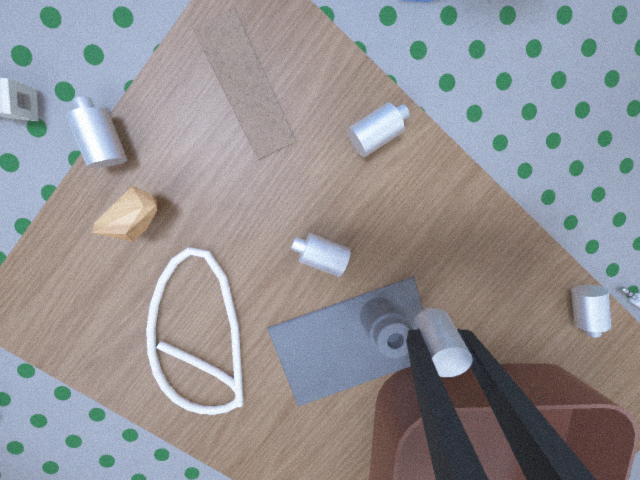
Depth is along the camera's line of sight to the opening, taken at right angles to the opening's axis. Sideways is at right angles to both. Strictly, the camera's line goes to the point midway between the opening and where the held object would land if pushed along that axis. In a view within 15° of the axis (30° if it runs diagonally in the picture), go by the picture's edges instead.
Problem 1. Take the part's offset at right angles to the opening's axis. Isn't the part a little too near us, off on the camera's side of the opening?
Yes

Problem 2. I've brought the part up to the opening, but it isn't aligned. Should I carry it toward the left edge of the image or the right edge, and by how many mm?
The left edge, 21.3 mm

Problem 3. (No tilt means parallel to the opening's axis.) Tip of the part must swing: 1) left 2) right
1

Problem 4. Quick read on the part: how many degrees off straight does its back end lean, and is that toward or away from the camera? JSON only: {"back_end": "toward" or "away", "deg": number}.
{"back_end": "away", "deg": 10}

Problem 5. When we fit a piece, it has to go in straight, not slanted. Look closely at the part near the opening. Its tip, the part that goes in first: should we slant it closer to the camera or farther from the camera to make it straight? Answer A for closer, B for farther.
B

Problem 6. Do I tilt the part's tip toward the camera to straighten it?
No.
